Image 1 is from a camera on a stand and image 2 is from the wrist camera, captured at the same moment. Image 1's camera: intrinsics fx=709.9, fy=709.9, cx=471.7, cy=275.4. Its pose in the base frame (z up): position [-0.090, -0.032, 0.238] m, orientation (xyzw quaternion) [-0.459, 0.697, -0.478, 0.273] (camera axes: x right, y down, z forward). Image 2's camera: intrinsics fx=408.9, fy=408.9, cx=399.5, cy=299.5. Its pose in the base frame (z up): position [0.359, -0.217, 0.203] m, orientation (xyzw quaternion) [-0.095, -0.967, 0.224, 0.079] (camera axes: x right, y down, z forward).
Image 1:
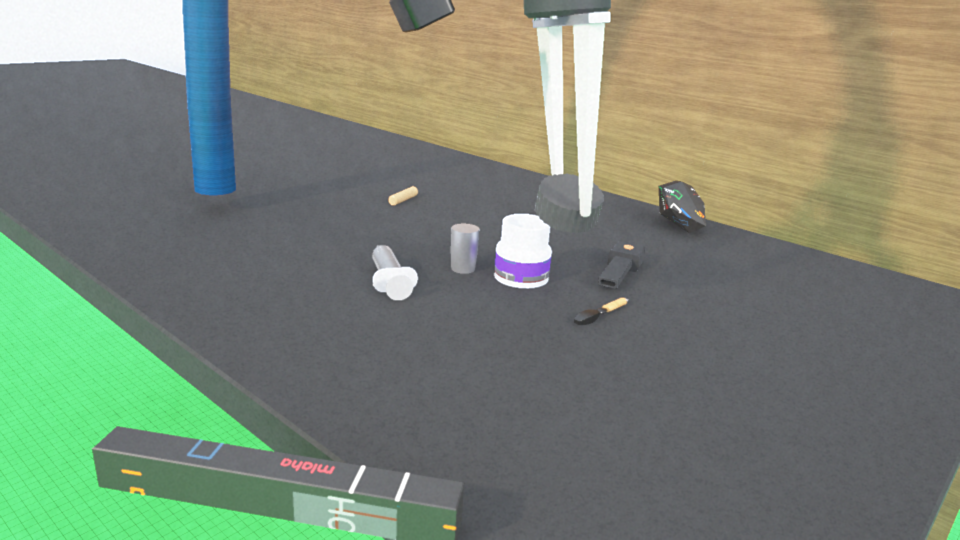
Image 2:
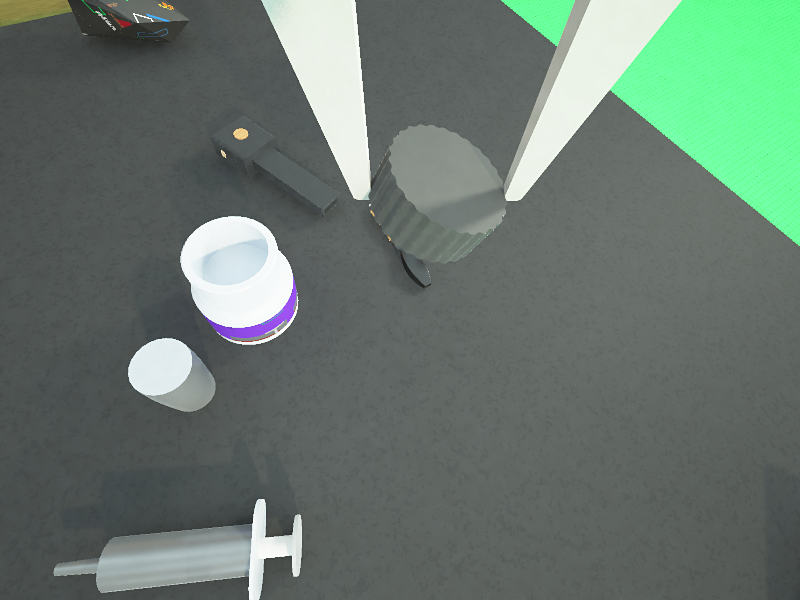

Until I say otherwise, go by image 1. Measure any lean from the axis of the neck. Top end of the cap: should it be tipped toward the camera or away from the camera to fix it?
away

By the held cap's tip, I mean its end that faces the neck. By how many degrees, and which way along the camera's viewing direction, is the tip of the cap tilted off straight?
16.7° away from the camera

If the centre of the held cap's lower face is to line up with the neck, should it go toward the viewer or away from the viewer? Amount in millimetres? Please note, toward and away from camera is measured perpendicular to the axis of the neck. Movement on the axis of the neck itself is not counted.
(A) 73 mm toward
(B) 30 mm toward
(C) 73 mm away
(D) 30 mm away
C

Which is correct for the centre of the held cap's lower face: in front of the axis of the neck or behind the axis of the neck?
In front

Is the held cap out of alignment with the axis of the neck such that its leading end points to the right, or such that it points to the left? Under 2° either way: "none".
Left
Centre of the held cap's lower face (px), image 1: (566,213)
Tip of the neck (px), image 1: (526,221)
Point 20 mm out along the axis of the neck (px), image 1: (528,198)
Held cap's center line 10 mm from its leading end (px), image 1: (569,201)
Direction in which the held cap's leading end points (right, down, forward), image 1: [-0.13, 0.75, 0.65]
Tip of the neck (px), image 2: (229,252)
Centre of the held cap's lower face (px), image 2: (425,210)
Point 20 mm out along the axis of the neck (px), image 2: (215,223)
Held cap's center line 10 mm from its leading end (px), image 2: (438,193)
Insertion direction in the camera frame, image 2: [-0.11, 0.45, 0.89]
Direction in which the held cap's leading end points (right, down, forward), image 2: [-0.41, 0.42, 0.81]
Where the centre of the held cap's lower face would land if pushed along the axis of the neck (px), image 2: (413,258)
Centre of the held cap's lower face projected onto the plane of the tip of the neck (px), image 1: (560,256)
